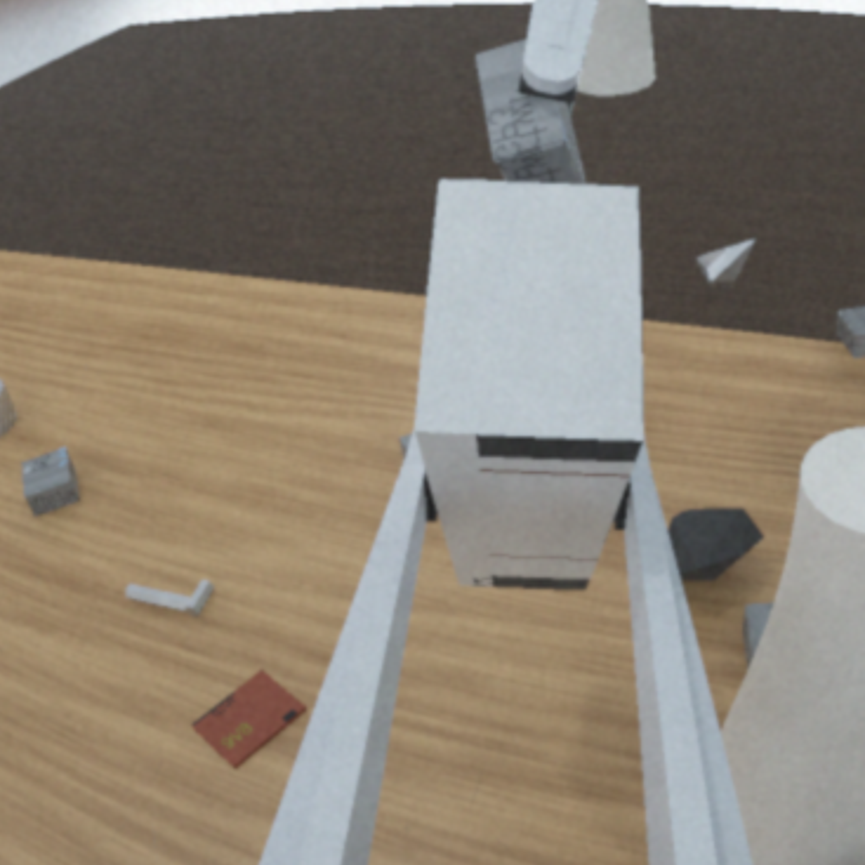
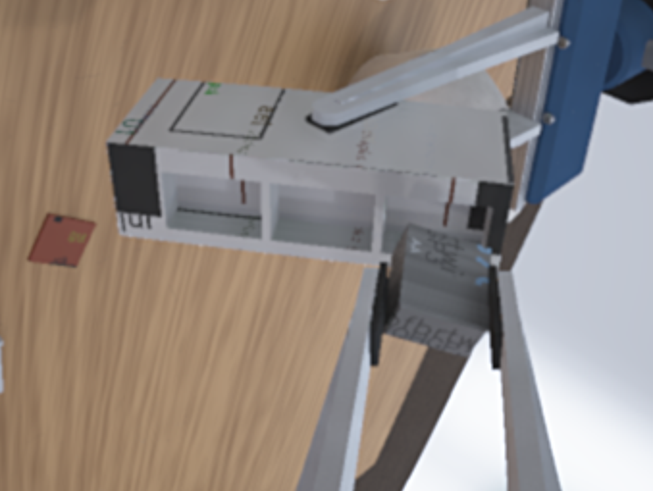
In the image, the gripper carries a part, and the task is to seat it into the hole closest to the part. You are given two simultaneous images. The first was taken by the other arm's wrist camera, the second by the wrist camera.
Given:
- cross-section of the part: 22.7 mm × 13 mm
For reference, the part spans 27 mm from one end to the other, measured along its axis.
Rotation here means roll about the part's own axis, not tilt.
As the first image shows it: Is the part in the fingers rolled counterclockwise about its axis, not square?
Yes
